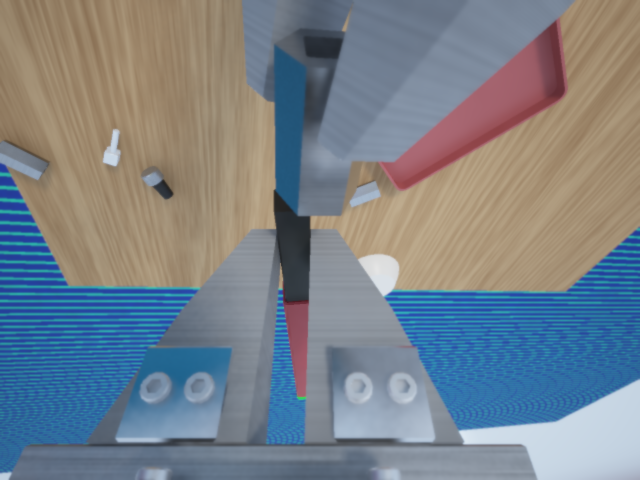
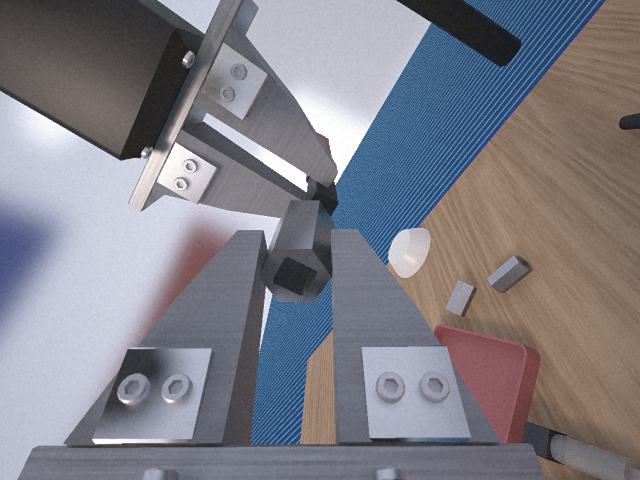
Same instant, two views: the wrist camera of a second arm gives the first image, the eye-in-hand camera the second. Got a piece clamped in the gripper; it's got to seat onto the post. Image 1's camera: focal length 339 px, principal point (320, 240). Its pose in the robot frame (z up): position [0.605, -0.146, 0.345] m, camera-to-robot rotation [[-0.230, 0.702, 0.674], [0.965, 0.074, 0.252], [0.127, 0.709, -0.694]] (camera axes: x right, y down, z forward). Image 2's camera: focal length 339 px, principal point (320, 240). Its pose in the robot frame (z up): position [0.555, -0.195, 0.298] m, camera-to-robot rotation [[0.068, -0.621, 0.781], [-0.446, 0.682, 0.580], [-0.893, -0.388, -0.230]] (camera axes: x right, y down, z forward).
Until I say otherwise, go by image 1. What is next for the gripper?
Swing the piece's tail end 5 deg left, pivoting on its leading end. Shift the piece 7 mm left and 3 mm away from the camera. Then push it straight on.
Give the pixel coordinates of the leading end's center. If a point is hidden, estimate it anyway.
(316, 191)
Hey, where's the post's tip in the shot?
(291, 199)
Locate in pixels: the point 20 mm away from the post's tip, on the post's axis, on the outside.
(285, 131)
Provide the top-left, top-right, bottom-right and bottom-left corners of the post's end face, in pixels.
(273, 189), (307, 187), (310, 210), (273, 212)
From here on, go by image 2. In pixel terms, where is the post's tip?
(321, 207)
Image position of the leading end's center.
(306, 222)
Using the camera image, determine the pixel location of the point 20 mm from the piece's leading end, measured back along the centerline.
(300, 251)
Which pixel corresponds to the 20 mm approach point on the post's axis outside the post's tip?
(322, 229)
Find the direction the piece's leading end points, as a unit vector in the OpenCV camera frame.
[0.06, -0.48, 0.87]
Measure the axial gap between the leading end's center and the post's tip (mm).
4
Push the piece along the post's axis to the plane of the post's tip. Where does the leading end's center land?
(306, 218)
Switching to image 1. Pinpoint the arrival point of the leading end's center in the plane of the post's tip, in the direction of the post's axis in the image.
(316, 205)
